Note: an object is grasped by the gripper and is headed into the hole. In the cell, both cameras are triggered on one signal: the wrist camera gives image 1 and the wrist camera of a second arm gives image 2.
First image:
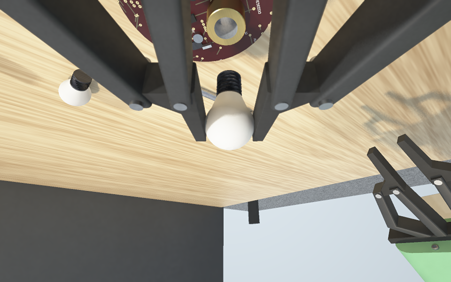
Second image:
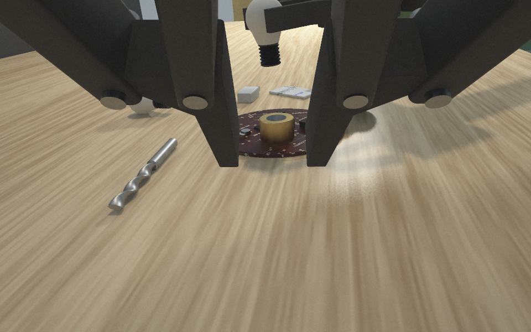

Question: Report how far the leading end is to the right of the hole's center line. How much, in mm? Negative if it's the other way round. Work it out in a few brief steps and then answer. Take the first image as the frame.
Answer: Leading end at [228, 77], hole at [225, 28]
Gap along the axis ≈ 38.2 mm
Pushed straight in, it lands at [228, 33]
Its miss has a component of 2.6 px to the right
Scale that way ≈ 1.57 px/mm
Offset = 2.6 / 1.57 = 1.7 mm
Final answer: 1.7
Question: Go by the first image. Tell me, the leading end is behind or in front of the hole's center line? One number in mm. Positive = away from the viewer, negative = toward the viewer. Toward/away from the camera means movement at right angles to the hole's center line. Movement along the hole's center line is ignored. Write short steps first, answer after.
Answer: The first image: leading end at [228, 77], hole at [225, 28]
The second image: leading end at [270, 64], hole at [276, 117]
Let g be the gap along the axis, d the offset away from the first image's camera, and s the offset to the right in the first image
s ≈ 1.7 mm
In the first image it looks 24.1 mm out along the axis: 0.57 g + 0.82 d - 0.01 s = 24.1
In the second image it looks 35.4 mm out along the axis: 0.95 g - 0.15 d - 0.27 s = 35.4
Solving: g = 38.2 mm, d = 2.9 mm
Final answer: 2.9
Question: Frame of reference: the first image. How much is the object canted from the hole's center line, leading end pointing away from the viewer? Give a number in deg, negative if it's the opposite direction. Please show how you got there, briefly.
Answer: Leading end at [228, 77]
30 mm back along its center line: [229, 125]
If it were straight, that would be at [229, 123]
The difference has a component of 2.3 px away from the viewer
At about 1.04 px/mm, that's 2.3 / 1.04 = 2.2 mm
Its tail end leans asin(2.2 / 30) = 4° that way, so its leading end points toward the viewer
Final answer: -4
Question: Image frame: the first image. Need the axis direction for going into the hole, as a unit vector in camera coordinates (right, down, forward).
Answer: [0.00, -0.89, 0.45]
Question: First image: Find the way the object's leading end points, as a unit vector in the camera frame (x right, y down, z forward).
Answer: [0.00, -0.92, 0.38]
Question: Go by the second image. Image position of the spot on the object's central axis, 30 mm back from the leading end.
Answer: [265, 16]
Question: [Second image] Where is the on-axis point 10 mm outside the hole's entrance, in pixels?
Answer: [275, 104]
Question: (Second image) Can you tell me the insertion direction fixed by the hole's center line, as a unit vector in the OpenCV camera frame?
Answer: [0.06, 0.90, 0.43]
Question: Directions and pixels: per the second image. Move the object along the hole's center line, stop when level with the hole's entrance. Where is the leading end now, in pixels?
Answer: [273, 119]
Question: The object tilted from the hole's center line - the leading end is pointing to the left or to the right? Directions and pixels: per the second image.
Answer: right
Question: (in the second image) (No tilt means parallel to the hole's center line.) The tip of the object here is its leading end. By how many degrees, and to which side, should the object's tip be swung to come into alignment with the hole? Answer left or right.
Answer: 4 degrees, left
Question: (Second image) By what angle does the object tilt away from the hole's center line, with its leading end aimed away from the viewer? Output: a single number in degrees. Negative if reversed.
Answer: 2
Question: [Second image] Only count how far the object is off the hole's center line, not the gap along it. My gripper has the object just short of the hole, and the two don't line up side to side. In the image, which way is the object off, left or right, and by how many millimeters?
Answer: Left, 1.8 mm
